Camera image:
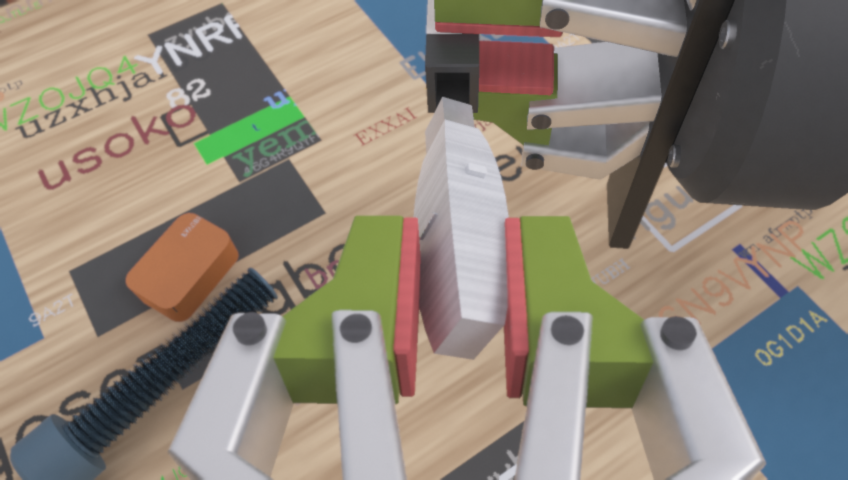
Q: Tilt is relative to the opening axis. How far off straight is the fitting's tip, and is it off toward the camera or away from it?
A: 7°, away from the camera

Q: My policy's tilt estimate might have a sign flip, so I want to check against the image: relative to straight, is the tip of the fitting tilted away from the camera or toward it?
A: The tip is tilted away from the camera.

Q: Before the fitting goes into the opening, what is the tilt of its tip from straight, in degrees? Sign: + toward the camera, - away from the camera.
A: -7°

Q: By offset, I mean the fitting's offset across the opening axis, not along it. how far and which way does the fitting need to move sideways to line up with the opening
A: 1 mm right

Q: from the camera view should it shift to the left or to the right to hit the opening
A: to the right

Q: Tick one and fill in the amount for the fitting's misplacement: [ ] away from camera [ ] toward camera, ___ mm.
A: Away from camera, 3 mm

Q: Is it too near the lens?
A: No

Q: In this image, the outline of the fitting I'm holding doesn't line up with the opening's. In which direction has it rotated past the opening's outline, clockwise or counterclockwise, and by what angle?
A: Clockwise, 24°.

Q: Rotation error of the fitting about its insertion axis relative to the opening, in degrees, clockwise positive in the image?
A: +24

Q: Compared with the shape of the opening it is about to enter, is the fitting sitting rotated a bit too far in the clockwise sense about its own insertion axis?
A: Yes

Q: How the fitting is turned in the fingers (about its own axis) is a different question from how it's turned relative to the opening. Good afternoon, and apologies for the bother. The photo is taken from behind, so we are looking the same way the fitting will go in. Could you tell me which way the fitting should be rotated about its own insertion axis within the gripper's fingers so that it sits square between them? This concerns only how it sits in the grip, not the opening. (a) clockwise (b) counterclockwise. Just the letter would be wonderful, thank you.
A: b

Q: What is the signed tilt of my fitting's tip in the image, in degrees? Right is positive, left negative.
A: -4°
